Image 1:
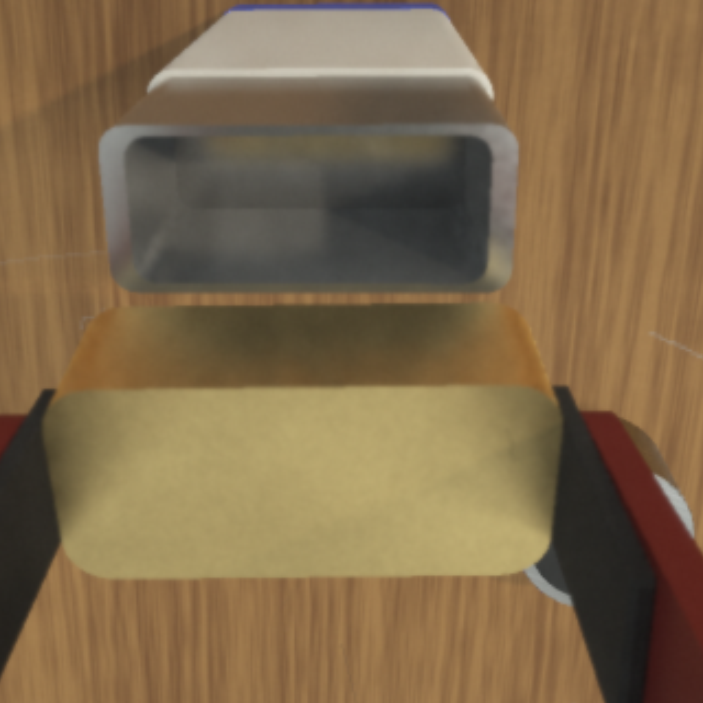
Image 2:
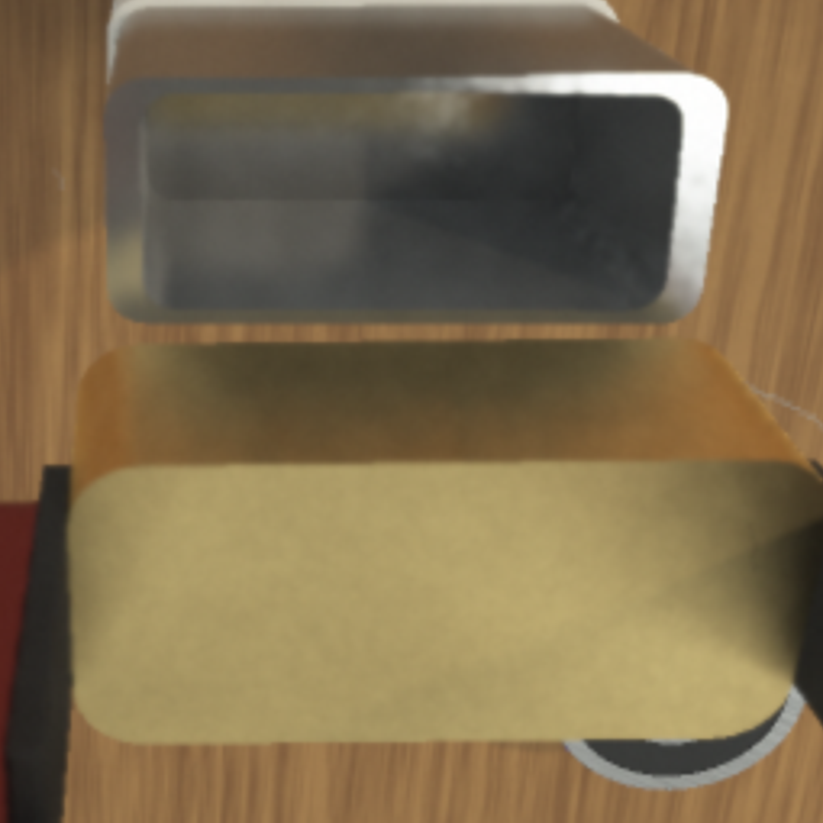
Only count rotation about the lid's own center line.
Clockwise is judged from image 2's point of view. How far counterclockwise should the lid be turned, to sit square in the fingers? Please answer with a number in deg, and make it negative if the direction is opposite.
0
